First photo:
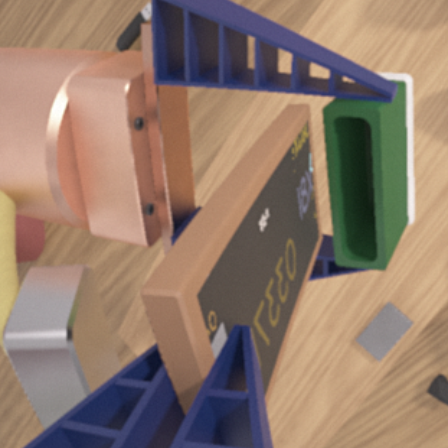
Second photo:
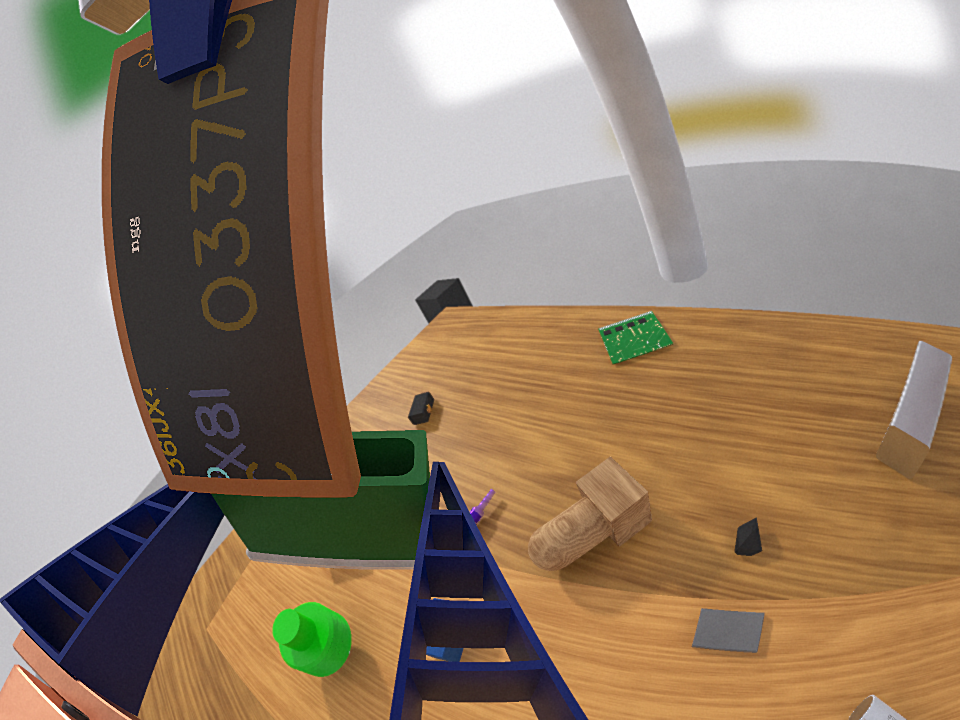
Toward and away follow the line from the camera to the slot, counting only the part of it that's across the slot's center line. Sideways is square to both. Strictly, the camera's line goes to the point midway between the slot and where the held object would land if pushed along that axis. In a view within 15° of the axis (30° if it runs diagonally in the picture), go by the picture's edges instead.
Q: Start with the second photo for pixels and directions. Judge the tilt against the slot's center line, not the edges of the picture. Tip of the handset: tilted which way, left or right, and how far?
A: 4.6° to the left
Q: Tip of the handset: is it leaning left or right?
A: Left.
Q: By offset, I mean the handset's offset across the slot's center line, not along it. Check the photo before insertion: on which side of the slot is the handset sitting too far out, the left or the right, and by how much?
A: The left, 14.9 mm
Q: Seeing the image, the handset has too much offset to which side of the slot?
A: The left
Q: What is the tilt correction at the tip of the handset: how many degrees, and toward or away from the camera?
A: 10.4° away from the camera
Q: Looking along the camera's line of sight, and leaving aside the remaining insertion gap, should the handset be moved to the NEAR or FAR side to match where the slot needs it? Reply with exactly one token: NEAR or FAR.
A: FAR
